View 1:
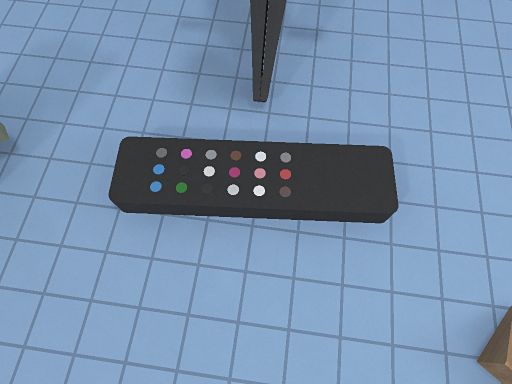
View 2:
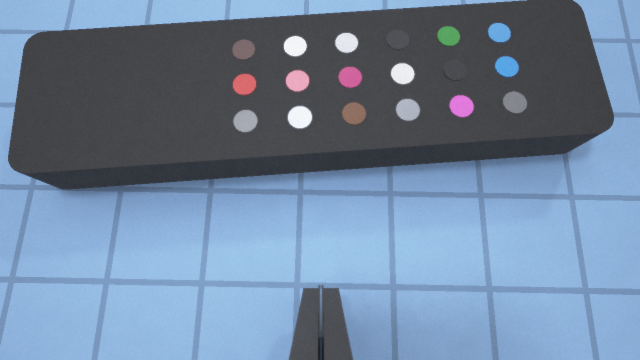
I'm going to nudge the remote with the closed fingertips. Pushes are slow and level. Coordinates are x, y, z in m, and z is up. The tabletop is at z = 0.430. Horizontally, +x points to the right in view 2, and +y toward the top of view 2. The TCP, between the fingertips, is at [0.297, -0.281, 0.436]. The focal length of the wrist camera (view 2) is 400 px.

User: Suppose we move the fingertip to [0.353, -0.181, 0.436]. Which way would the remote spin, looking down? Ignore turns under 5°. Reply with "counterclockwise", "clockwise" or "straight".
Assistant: counterclockwise

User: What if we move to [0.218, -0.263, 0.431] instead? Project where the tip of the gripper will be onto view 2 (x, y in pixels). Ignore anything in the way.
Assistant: [68, 245]

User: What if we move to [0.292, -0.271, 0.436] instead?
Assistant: [304, 270]
